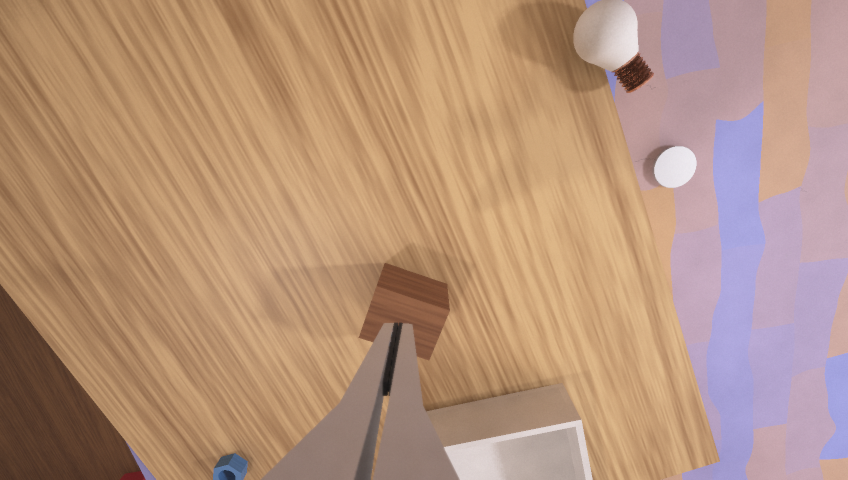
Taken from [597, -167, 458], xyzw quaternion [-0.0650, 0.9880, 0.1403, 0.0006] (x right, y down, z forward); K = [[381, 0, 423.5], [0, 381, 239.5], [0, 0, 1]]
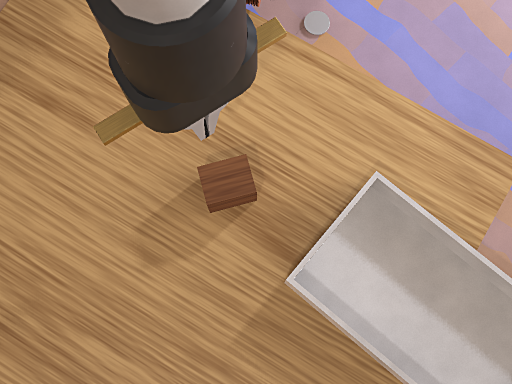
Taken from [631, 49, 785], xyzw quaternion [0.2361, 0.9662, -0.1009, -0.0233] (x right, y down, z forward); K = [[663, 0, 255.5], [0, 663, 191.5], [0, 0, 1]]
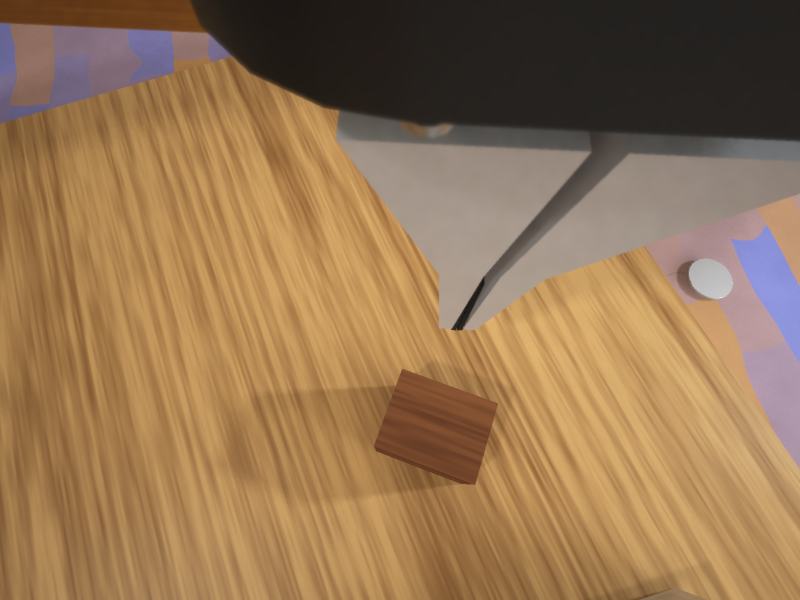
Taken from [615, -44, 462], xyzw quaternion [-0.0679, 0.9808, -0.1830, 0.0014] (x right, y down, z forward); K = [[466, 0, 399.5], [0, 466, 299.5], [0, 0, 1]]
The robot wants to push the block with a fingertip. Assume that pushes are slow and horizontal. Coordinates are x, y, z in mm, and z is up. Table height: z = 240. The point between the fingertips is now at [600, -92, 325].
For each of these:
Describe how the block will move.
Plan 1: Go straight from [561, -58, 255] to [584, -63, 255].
It slides along with almost no turn.
